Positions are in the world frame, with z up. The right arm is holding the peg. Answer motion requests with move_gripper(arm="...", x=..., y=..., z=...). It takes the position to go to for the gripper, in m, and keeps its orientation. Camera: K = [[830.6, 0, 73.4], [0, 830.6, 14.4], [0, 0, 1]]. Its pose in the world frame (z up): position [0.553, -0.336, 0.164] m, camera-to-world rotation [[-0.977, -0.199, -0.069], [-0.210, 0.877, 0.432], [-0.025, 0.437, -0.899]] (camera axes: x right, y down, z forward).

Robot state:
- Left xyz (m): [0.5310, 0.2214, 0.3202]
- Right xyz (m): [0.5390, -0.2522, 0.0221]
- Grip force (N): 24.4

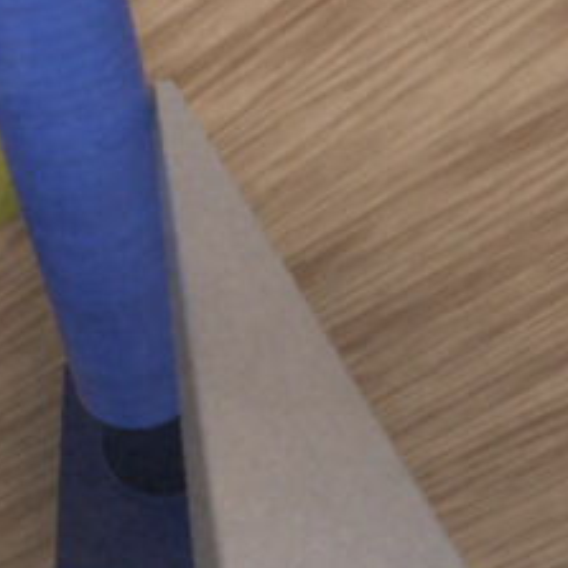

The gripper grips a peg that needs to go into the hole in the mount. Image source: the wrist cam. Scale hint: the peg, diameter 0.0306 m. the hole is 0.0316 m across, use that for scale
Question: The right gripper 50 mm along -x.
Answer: move_gripper(arm="right", x=0.4890, y=-0.2522, z=0.0221)
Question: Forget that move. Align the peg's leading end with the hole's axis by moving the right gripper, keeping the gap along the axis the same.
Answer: move_gripper(arm="right", x=0.5379, y=-0.2527, z=0.0190)
